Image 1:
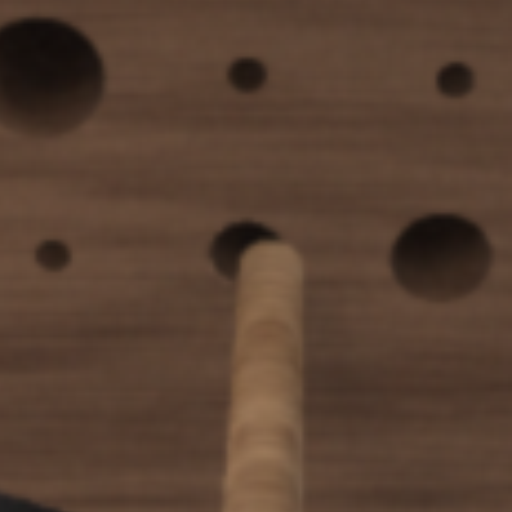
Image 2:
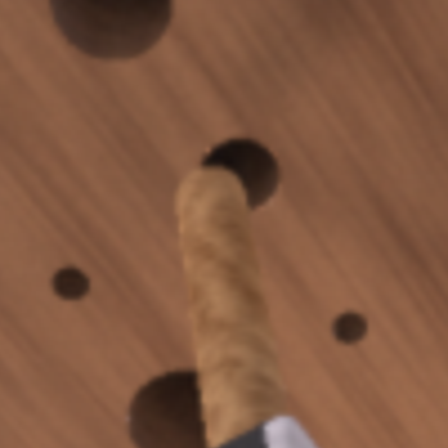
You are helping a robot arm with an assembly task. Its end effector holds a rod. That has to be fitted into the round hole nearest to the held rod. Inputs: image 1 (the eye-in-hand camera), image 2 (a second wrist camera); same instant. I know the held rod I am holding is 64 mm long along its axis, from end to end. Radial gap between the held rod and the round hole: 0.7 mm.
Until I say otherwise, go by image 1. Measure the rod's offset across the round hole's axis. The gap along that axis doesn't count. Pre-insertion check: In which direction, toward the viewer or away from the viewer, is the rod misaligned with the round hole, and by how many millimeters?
Toward the viewer, 1.9 mm
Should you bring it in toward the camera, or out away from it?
Out away from it
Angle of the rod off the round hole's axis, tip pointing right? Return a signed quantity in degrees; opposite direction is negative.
+1
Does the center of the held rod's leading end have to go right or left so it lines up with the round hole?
left
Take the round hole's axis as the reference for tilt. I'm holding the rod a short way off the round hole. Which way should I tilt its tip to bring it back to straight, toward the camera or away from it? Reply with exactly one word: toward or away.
away
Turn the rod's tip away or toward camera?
away
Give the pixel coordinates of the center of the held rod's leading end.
x=271, y=268
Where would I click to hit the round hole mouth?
x=246, y=254
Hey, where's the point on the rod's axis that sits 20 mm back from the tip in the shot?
x=267, y=380
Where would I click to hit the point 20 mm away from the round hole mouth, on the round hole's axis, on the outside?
x=244, y=350
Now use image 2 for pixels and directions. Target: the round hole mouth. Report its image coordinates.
x=239, y=177
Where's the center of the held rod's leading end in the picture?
x=210, y=199
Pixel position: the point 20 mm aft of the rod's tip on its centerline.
x=228, y=306
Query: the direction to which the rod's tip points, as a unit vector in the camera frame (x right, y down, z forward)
[-0.10, -0.66, 0.74]
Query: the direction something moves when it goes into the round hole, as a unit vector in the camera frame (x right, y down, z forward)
[-0.05, -0.68, 0.73]
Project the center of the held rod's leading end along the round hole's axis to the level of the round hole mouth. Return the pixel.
x=209, y=167
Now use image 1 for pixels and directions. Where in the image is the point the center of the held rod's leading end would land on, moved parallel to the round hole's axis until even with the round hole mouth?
x=271, y=239
